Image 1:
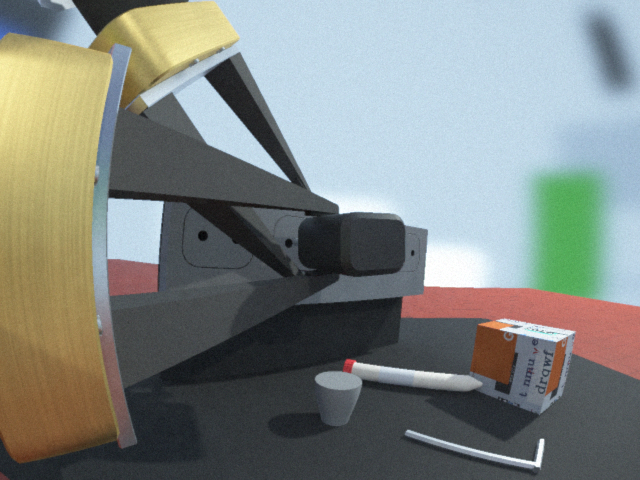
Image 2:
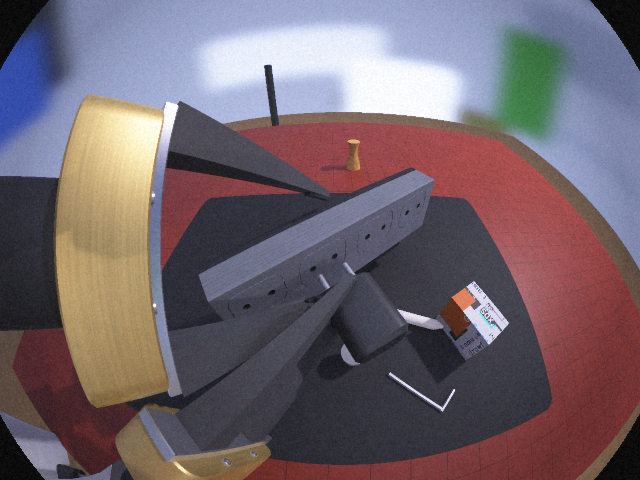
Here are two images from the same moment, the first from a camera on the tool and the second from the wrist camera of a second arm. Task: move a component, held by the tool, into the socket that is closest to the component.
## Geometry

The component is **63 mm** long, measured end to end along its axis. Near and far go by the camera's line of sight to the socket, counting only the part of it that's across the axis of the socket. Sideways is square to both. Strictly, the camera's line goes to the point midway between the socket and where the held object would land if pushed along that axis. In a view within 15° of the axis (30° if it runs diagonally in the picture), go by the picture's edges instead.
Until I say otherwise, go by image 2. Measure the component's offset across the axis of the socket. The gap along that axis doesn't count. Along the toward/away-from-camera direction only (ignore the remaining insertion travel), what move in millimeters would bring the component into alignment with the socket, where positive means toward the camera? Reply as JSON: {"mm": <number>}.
{"mm": -1.4}
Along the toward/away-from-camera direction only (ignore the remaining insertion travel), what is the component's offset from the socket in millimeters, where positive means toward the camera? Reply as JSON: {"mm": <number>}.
{"mm": 1.4}
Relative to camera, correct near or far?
Far
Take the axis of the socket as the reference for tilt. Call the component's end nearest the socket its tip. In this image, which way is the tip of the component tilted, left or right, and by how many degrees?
Right, 9 degrees
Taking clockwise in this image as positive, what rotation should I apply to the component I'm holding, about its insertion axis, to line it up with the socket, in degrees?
+5°
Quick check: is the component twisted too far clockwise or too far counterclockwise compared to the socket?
counterclockwise
